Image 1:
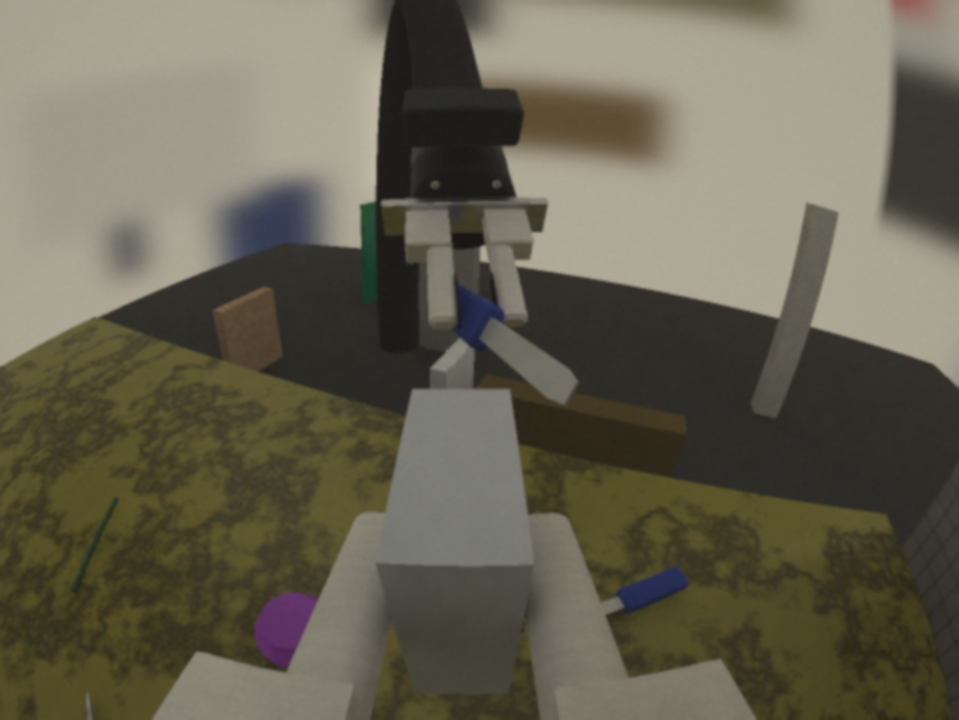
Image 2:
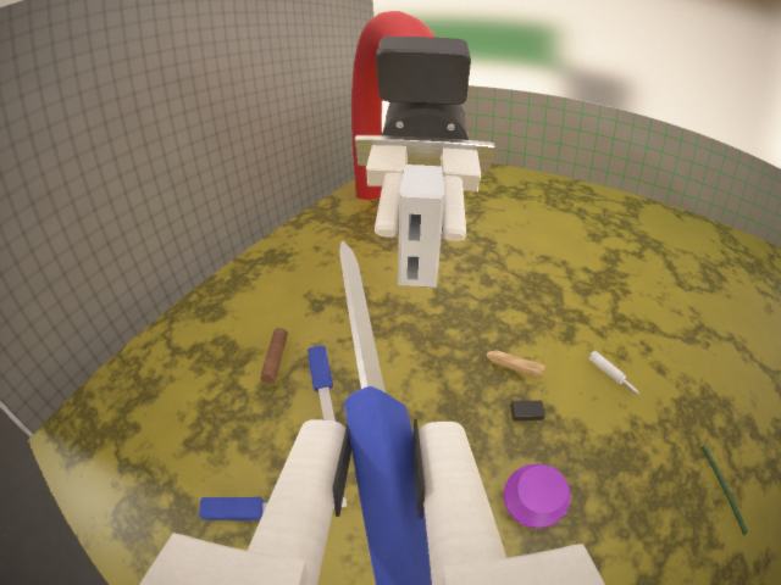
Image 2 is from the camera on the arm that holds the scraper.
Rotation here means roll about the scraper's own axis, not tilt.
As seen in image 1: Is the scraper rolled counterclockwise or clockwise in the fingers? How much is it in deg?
clockwise, 31°
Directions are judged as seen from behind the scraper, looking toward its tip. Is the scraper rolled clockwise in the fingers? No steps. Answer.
no
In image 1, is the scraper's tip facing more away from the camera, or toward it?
toward
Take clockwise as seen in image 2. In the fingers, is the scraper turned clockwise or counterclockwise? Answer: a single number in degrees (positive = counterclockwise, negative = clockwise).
31
